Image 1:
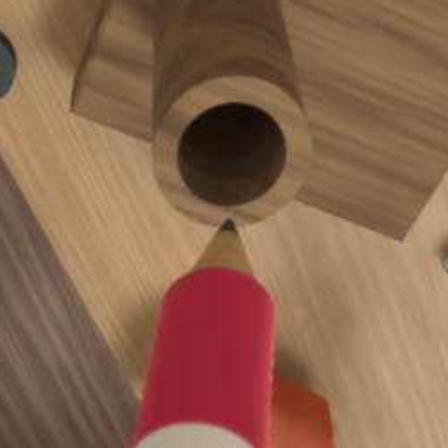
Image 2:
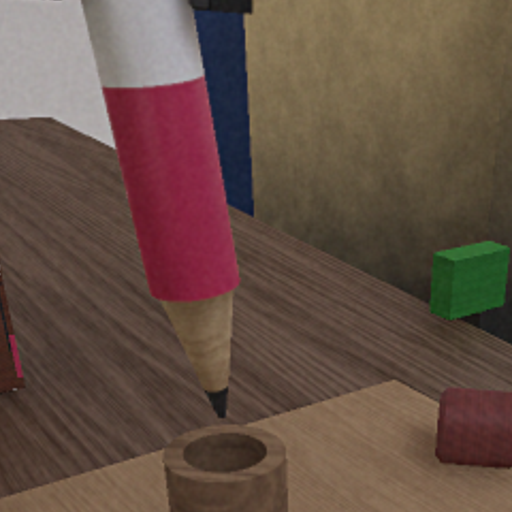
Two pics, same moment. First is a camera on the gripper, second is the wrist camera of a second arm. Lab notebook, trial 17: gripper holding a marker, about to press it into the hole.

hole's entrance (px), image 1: (231, 156)
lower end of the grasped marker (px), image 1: (229, 223)
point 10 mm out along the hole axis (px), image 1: (234, 186)
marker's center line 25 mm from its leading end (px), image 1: (217, 315)
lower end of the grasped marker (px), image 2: (222, 416)
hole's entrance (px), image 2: (225, 451)
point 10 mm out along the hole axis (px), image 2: (221, 407)
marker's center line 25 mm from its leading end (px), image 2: (195, 289)
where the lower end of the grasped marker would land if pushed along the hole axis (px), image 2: (225, 465)
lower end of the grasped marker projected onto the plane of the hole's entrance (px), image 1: (226, 190)

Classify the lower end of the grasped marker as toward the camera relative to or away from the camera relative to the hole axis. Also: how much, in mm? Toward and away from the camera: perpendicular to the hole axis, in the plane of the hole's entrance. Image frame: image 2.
6 mm toward

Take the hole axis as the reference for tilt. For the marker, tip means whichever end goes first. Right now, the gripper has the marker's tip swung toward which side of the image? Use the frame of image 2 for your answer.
Right

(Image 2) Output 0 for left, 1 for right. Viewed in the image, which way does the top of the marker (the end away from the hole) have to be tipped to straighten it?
1

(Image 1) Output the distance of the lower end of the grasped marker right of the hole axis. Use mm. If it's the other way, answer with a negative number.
-1

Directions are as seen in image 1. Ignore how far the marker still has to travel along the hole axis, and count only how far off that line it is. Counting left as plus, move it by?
-1 mm
